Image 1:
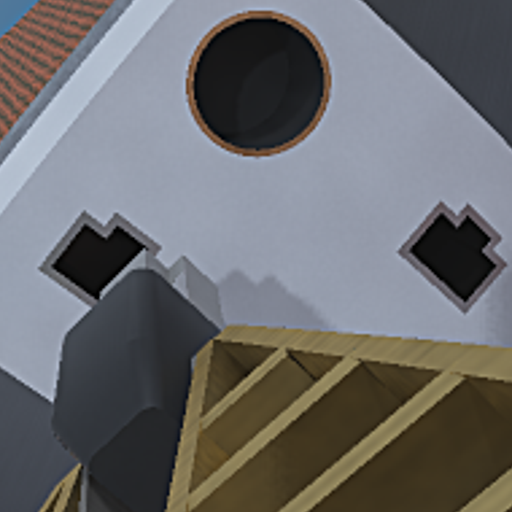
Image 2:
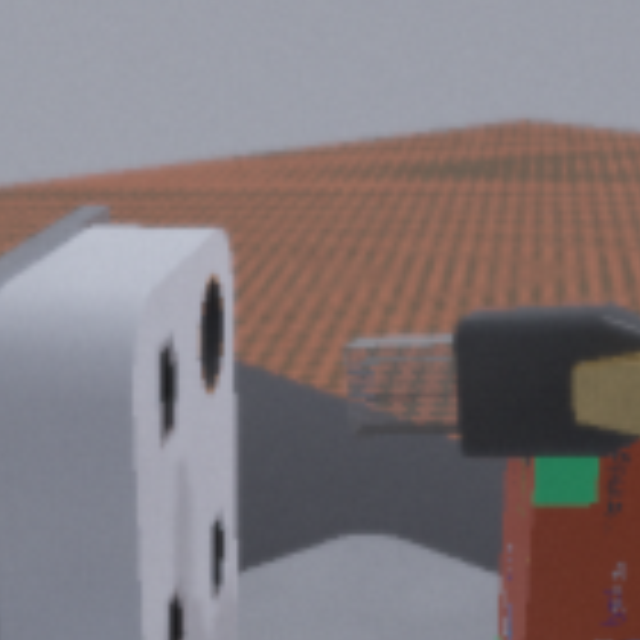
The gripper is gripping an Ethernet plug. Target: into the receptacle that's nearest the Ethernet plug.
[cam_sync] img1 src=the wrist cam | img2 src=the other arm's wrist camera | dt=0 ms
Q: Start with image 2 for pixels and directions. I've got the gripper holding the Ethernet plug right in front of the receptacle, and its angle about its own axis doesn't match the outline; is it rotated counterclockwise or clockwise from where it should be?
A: It's rotated 4° clockwise from where it should be.

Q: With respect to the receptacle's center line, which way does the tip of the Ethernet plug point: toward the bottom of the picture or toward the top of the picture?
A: down

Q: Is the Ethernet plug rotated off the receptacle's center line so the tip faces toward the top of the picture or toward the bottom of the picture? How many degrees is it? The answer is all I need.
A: down, 3 deg

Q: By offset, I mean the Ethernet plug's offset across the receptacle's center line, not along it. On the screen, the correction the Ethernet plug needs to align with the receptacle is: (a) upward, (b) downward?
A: (b) downward

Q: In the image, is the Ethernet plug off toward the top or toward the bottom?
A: Top

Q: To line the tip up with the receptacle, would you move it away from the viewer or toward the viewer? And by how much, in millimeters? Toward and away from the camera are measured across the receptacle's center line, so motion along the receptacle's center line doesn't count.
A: toward, 3 mm

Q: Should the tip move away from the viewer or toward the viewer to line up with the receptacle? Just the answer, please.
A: toward

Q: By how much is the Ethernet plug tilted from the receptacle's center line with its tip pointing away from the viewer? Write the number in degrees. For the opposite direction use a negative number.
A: 12

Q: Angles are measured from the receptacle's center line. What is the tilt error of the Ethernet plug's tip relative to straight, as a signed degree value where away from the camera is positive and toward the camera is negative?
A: +12°
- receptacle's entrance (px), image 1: (105, 272)
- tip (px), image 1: (162, 305)
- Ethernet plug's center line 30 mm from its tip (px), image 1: (168, 431)
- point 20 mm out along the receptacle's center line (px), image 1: (137, 318)
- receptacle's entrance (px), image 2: (166, 390)
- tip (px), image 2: (353, 386)
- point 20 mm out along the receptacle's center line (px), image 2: (316, 395)
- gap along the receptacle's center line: 24 mm
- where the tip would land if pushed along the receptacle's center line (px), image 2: (171, 381)
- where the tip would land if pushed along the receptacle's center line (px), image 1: (118, 250)

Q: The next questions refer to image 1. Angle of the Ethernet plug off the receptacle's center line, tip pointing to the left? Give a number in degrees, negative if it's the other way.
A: -12
